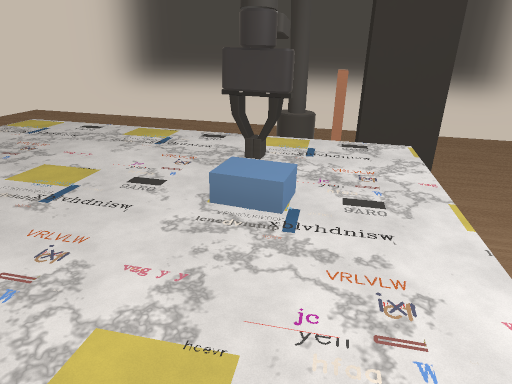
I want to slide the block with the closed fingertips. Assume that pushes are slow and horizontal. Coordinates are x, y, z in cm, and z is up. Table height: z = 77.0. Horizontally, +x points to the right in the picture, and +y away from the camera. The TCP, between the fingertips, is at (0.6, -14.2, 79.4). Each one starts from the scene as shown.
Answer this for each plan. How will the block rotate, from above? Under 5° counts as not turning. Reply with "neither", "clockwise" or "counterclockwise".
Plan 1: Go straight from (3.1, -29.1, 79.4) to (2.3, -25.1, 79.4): counterclockwise
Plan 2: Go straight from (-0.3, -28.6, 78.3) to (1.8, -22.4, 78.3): counterclockwise
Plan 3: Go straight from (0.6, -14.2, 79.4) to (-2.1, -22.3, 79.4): counterclockwise
